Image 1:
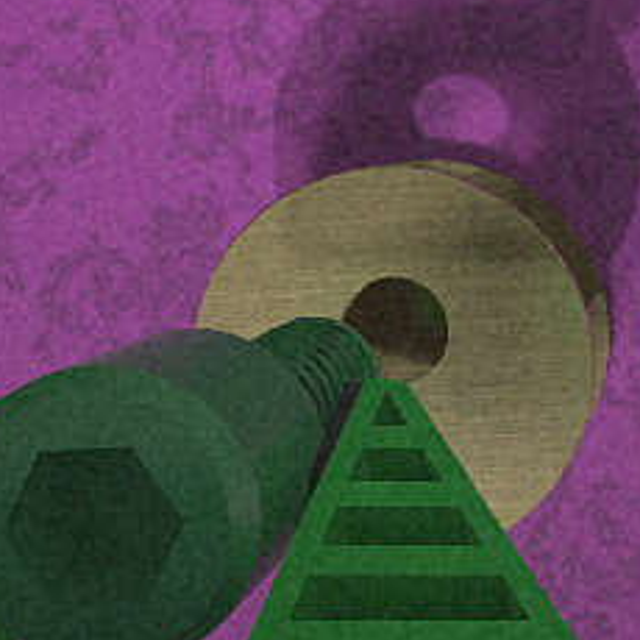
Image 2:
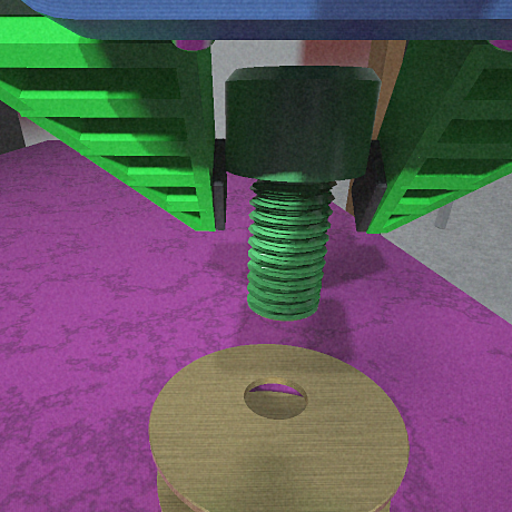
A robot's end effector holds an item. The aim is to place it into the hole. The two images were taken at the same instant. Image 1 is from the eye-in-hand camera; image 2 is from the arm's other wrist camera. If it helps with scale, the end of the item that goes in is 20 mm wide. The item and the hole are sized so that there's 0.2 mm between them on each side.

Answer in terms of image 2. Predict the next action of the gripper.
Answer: It's lined up and straight, so push it straight in.

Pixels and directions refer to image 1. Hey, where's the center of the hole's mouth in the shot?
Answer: (394,330)

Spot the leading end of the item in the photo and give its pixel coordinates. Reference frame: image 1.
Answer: (319,378)

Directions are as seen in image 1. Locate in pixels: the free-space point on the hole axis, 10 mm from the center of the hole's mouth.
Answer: (375,343)

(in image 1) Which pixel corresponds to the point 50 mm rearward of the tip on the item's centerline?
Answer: (111,515)

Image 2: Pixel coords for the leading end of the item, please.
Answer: (282,304)

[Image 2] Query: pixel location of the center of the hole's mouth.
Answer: (275,396)

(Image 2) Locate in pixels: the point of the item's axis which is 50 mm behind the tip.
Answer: (300,87)

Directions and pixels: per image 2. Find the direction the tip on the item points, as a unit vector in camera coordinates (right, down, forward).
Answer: [0.00, 0.85, 0.53]

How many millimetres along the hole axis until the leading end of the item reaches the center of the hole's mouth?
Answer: 33.0 mm

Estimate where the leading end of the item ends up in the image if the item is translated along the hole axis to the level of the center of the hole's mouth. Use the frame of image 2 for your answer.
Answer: (275,396)

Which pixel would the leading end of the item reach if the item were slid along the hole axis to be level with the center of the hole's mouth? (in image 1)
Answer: (393,330)
